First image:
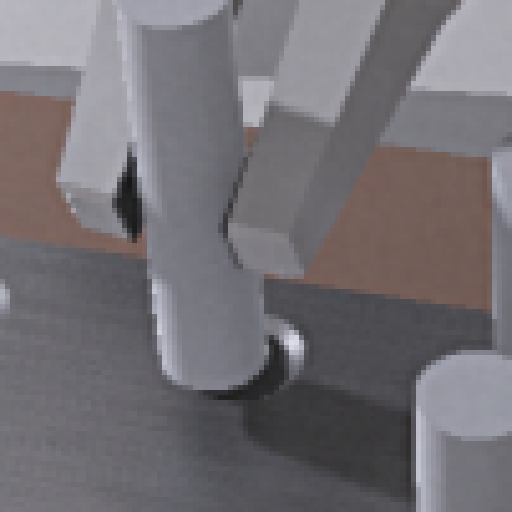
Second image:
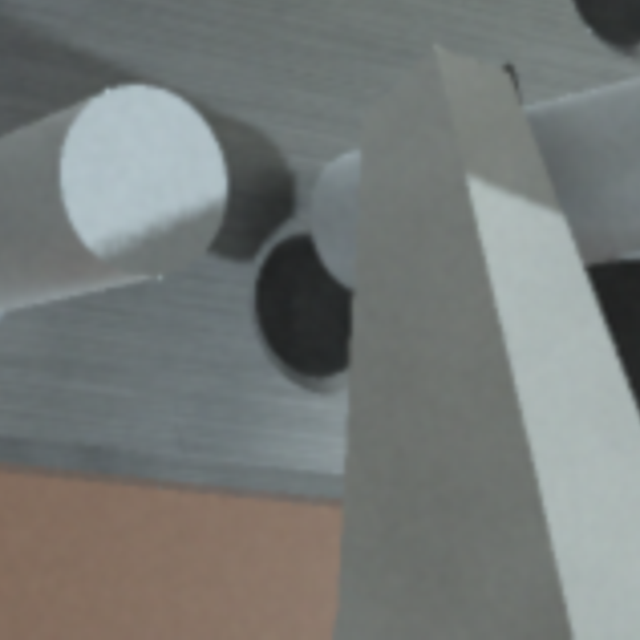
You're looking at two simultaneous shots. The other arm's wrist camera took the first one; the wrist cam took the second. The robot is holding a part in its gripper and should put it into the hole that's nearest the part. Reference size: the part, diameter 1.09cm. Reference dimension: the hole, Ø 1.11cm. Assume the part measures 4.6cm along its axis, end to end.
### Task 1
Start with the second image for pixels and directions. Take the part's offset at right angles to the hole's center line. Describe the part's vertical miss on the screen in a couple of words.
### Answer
Too far up
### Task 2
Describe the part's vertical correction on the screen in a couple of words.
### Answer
Move it down
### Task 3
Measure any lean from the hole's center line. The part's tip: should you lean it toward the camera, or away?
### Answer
away
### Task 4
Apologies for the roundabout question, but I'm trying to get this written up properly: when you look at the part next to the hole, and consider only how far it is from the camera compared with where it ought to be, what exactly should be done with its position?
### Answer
Move it closer to the camera
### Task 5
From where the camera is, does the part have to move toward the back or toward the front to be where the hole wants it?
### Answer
front
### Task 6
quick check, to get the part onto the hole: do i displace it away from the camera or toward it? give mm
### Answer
toward the camera, 2.3 mm
